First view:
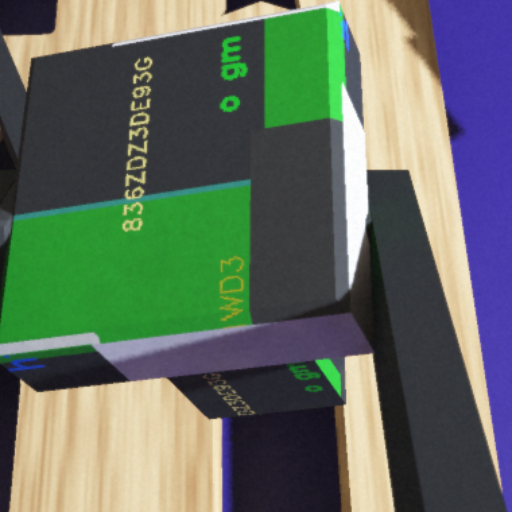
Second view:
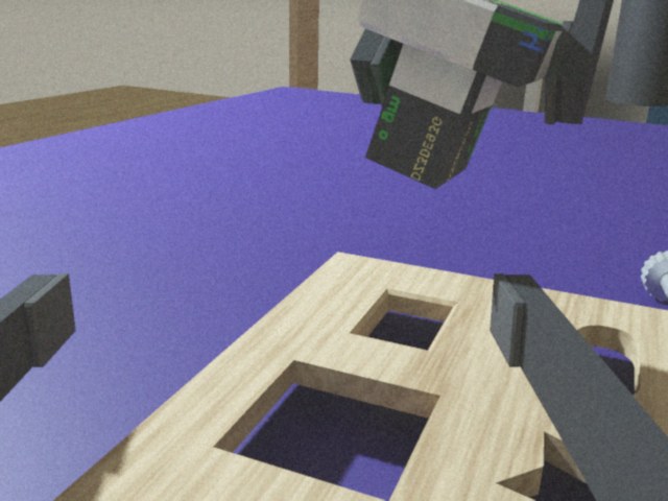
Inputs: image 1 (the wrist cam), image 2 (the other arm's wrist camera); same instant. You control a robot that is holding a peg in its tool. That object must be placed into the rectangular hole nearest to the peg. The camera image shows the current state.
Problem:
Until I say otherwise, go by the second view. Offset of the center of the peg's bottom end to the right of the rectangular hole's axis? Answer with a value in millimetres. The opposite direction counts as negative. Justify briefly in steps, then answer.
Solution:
Leading end at (418, 163), rectangular hole at (406, 316)
Gap along the axis ≈ 36.4 mm
Pushed straight in, it lands at (407, 317)
Its miss has a component of 0.5 px to the right
Scale that way ≈ 4.34 px/mm
Offset = 0.5 / 4.34 = 0.1 mm
Answer: +0.1

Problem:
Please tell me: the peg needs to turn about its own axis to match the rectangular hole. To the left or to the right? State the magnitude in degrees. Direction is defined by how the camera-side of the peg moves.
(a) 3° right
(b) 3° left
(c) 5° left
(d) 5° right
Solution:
a

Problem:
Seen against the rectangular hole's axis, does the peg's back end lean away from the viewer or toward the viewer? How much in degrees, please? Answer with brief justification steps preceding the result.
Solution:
If it were straight, the peg would be seen about 76° from end-on
It's seen about 75° from end-on
Its back end leans 76 - 75 = 1° toward the viewer, so its leading end points away from the viewer
Answer: 1° toward

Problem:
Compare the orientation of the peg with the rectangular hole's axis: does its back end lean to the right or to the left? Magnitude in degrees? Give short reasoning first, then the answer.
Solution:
Leading end at (418, 163)
30 mm back along its center line: (471, 22)
If it were straight, that would be at (428, 13)
The difference has a component of 43.5 px to the right
At about 5.2 px/mm, that's 43.5 / 5.2 = 8.4 mm
Its back end leans asin(8.4 / 30) = 16° that way, so its leading end points to the left
Answer: 16° right

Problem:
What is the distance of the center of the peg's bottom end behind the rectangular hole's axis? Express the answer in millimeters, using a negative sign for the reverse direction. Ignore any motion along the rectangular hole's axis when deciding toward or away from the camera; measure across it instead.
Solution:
0.0
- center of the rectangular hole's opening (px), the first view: (279, 433)
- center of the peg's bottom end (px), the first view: (276, 314)
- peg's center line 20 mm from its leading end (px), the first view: (220, 237)
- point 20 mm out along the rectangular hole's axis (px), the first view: (278, 373)
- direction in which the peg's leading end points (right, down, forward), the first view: [0.28, 0.52, 0.81]
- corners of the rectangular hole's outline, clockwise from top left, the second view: (389, 290), (454, 303), (427, 348), (354, 332)
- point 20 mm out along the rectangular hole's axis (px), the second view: (412, 236)
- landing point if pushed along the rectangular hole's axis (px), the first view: (278, 433)

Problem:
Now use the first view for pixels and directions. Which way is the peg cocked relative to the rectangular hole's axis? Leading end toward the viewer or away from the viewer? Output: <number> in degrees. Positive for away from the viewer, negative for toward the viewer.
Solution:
+3
